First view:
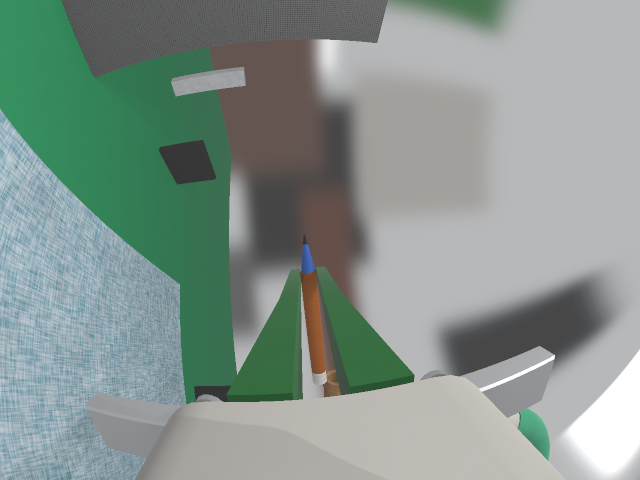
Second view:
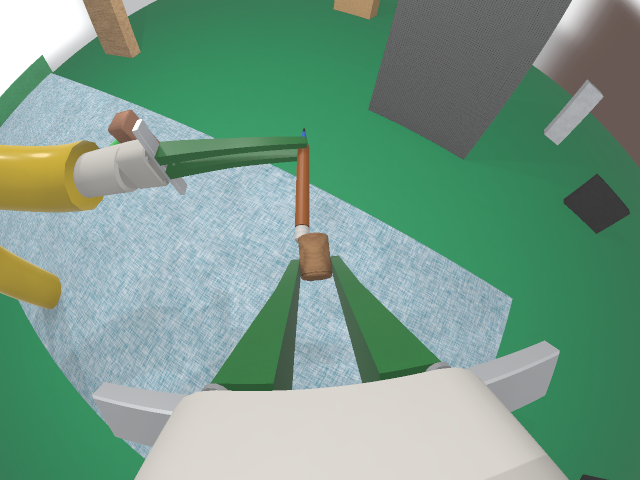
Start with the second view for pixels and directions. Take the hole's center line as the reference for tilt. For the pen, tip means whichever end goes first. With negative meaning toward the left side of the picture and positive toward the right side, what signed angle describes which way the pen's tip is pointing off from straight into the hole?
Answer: -4°
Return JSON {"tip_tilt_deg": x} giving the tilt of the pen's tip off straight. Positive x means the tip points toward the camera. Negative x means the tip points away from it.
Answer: {"tip_tilt_deg": 5}
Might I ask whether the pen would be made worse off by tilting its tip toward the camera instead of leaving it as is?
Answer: Yes
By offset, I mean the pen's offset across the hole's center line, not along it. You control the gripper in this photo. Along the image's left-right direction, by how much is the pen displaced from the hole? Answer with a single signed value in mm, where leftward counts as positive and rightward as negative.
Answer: +7 mm
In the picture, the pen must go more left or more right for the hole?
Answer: More right
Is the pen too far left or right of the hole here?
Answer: left
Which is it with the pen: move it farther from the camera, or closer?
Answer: Move it closer to the camera, 12 mm.
